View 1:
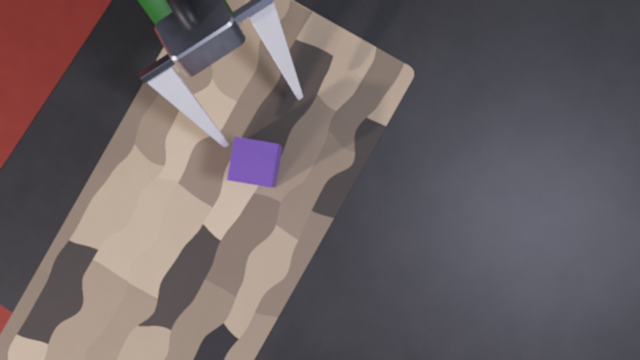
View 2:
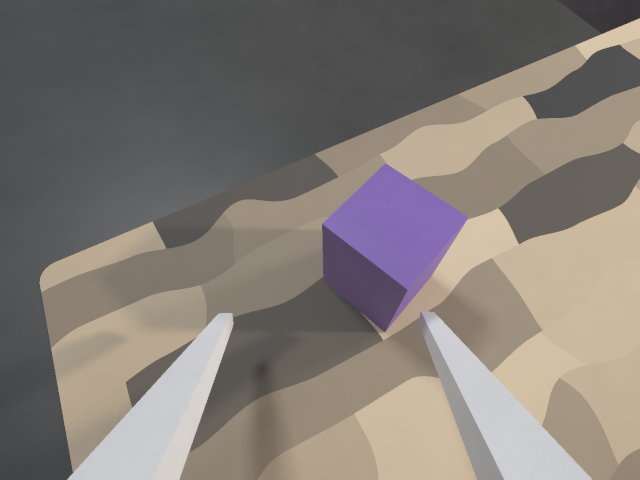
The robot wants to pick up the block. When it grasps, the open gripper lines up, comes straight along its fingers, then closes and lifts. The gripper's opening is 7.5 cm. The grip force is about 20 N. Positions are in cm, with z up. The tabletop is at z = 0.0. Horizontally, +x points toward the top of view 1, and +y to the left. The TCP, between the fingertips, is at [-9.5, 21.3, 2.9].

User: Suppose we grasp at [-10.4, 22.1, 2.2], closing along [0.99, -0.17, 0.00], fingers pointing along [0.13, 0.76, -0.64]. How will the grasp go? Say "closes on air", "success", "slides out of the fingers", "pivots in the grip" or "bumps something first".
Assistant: bumps something first
